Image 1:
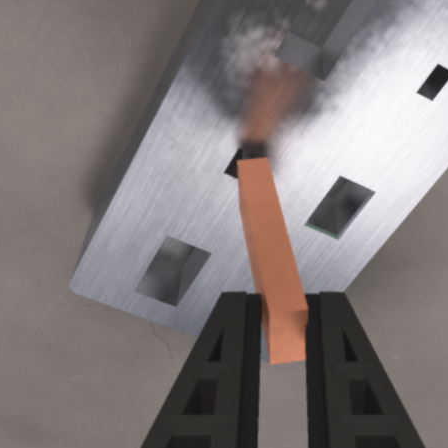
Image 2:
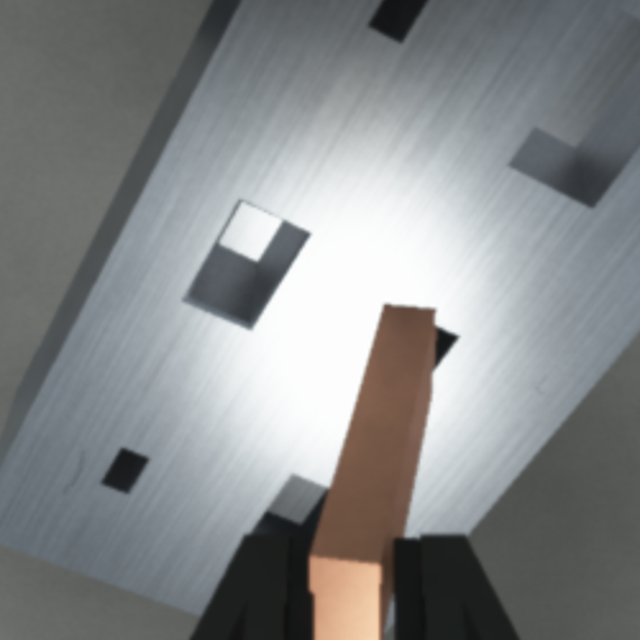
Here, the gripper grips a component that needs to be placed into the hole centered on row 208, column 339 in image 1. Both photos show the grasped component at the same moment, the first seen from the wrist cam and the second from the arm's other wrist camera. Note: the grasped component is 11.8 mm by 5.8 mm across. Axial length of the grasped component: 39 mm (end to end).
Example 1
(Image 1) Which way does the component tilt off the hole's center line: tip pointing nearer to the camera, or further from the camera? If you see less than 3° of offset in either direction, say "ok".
ok
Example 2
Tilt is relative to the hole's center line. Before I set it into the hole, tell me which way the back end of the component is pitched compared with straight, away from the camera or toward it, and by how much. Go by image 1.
Away from the camera by 2°
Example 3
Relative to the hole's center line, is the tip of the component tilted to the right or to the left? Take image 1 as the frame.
Left
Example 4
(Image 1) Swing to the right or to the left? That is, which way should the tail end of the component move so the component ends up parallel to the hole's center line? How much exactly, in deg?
Left, 10°
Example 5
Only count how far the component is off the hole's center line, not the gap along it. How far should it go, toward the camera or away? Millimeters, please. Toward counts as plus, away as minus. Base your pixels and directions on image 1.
-9 mm
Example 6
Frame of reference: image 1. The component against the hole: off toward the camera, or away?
toward the camera
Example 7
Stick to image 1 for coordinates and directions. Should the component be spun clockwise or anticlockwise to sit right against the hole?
clockwise
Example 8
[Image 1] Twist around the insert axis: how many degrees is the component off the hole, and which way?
29°, counterclockwise
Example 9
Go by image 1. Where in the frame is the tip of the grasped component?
[253, 183]
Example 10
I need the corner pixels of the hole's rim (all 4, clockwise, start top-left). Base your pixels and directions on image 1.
[340, 178], [372, 192], [337, 237], [306, 224]
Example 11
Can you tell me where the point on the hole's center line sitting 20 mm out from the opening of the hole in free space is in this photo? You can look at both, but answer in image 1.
[346, 276]
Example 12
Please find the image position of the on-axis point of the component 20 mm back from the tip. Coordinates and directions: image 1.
[269, 253]
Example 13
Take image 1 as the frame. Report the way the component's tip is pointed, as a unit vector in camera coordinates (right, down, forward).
[-0.17, -0.62, 0.76]
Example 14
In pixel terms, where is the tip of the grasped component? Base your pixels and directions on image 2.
[408, 350]
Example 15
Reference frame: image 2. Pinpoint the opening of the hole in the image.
[246, 267]
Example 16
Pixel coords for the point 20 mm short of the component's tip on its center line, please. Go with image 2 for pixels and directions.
[379, 468]
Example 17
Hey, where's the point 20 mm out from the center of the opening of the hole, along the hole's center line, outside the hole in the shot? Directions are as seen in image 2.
[232, 384]
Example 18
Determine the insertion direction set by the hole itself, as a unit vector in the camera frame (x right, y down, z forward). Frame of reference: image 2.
[0.00, -0.61, 0.79]
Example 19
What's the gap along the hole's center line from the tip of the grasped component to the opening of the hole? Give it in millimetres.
3 mm
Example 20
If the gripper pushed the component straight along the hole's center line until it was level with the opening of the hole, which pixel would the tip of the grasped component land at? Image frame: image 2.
[407, 333]
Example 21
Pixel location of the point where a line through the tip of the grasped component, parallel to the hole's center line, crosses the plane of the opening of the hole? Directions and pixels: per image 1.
[253, 174]
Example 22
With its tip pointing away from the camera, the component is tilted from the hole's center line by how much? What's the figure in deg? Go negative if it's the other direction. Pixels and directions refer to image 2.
+1
